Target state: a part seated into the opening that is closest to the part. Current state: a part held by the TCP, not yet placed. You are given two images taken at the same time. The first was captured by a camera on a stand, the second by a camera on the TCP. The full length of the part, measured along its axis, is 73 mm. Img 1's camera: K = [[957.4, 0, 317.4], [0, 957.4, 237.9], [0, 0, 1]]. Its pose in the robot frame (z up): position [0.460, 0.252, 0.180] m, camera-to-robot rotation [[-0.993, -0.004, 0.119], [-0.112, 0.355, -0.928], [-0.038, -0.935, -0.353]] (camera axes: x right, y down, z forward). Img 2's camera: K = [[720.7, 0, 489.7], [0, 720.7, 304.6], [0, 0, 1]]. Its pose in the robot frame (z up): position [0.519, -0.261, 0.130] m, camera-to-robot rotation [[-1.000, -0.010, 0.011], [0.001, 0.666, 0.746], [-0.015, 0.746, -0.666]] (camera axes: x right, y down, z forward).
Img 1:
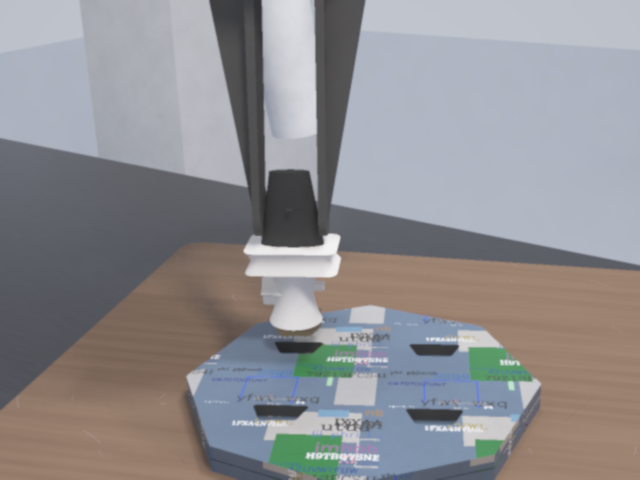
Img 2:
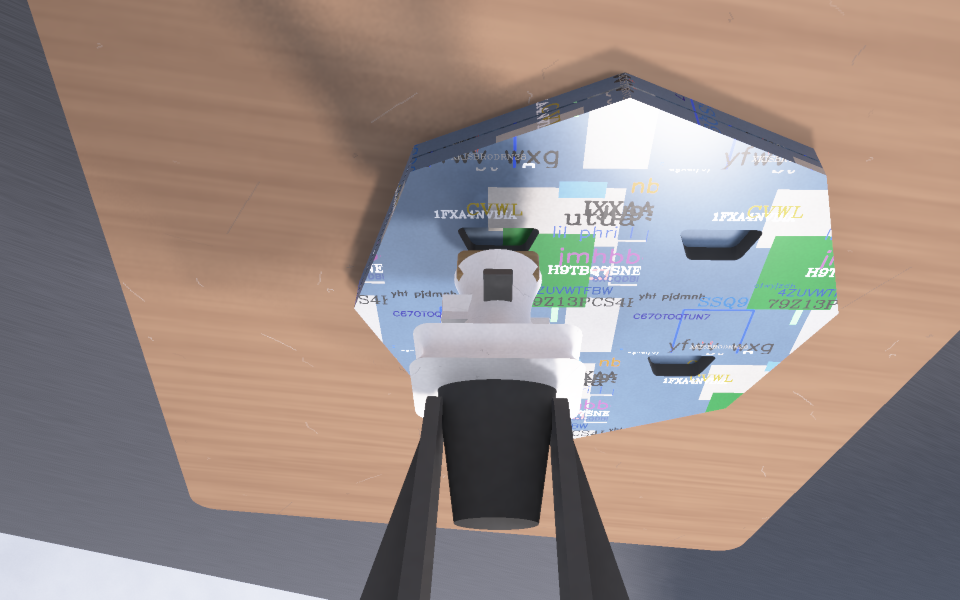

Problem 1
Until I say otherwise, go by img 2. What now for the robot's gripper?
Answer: It's lined up and straight, so guide it straight in.
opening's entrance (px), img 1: [297, 347]
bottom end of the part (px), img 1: [296, 330]
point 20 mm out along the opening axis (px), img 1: [295, 306]
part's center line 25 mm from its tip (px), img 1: [294, 278]
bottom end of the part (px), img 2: [498, 264]
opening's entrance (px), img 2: [498, 243]
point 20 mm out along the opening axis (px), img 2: [497, 296]
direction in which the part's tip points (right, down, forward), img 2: [0.01, -0.74, 0.67]
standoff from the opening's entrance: 8.3 mm
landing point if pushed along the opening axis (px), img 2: [498, 243]
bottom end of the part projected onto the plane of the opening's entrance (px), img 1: [297, 347]
